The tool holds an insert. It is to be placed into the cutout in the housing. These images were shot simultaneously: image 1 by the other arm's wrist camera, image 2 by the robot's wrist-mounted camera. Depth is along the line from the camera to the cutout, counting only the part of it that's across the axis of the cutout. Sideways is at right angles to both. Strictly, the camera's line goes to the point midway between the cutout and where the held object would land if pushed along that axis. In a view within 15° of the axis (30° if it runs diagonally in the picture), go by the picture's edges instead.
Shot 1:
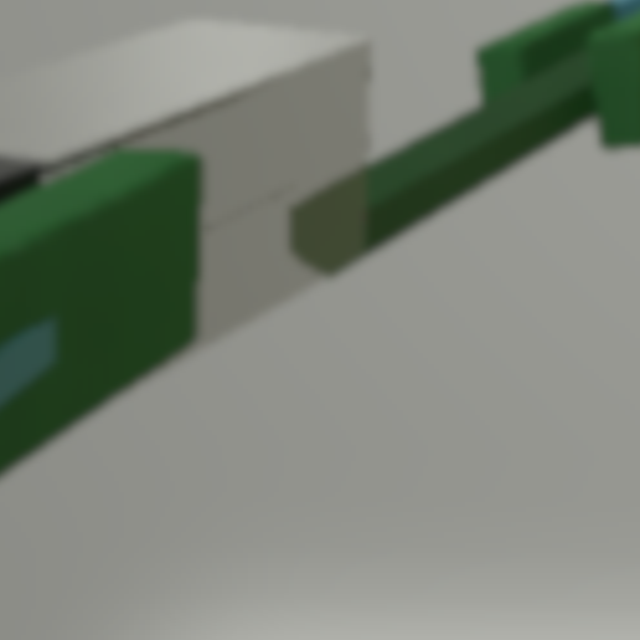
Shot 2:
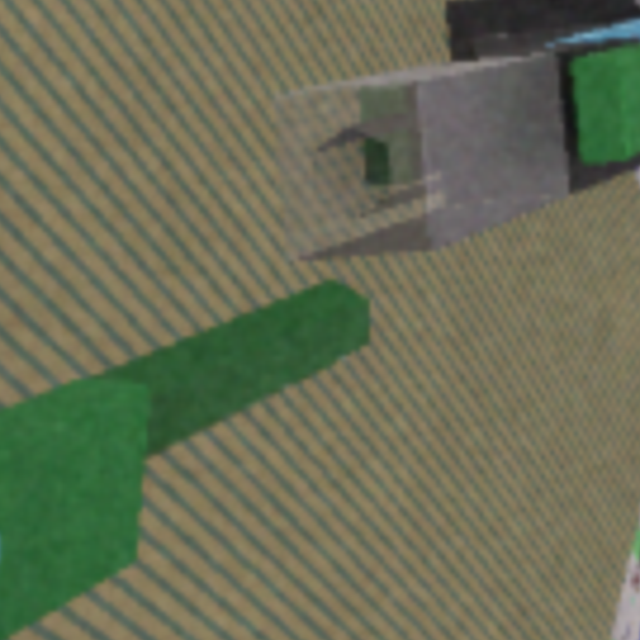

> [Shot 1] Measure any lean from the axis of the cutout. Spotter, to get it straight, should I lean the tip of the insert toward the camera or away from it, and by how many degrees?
Away from the camera, 2°
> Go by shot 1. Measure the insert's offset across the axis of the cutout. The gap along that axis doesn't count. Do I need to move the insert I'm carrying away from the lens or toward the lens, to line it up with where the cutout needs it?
I need to move it toward the lens.
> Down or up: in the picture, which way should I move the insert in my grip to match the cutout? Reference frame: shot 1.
up
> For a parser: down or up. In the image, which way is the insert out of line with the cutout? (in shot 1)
down
